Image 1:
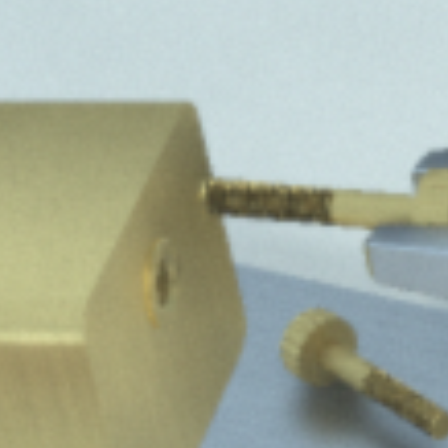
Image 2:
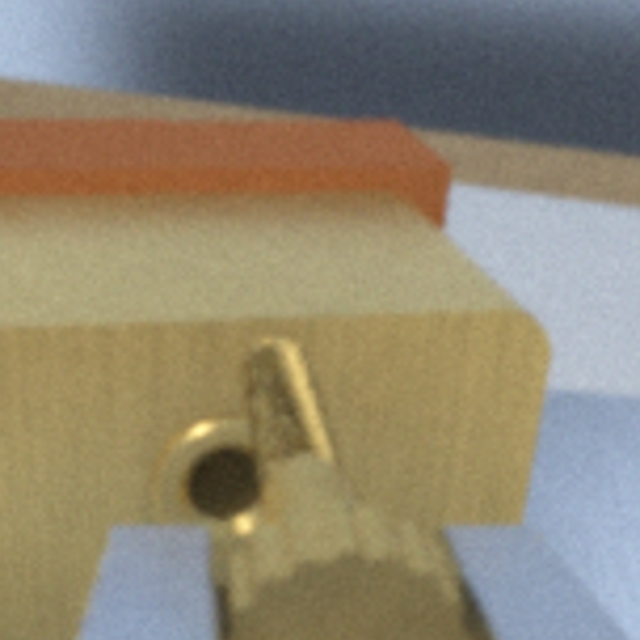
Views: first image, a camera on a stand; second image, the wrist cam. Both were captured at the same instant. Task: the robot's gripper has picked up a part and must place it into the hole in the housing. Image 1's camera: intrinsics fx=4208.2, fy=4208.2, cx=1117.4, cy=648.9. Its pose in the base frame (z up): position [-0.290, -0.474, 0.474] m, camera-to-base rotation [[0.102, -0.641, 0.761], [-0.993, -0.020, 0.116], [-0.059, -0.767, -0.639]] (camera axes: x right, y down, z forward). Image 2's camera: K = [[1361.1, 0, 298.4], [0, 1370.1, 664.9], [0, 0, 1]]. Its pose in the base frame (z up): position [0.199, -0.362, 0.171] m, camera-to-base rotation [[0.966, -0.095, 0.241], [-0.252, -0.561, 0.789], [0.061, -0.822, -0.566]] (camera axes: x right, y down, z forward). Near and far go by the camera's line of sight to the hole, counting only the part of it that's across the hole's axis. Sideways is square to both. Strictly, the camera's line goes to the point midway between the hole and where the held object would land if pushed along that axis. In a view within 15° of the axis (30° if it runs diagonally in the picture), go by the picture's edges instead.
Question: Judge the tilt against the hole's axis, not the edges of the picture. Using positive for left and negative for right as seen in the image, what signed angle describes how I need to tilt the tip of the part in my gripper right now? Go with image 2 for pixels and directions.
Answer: 7°
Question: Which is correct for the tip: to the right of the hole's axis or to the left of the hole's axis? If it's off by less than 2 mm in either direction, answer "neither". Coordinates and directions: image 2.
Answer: right
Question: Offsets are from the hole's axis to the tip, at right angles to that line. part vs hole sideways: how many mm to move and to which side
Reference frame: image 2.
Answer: 8.4 mm, left
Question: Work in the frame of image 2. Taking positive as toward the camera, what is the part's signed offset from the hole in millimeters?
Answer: +13.0 mm
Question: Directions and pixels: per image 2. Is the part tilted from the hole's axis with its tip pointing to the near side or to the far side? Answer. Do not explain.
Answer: far side
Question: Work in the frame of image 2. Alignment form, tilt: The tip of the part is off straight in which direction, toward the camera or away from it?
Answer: The tip is off straight by 5° away from the camera.
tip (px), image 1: (208, 195)
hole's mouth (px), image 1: (167, 284)
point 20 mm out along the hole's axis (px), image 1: (293, 285)
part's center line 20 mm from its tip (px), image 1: (329, 206)
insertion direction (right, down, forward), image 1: [-0.99, -0.02, 0.12]
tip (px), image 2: (276, 370)
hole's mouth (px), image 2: (228, 490)
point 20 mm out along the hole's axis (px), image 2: (280, 605)
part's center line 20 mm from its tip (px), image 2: (302, 482)
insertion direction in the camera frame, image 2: [-0.25, -0.56, 0.79]
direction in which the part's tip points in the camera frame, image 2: [-0.11, -0.56, 0.82]
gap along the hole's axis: 9.2 mm
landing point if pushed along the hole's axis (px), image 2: (250, 328)
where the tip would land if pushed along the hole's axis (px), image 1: (149, 195)
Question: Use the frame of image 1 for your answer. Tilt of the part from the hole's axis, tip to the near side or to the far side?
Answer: far side
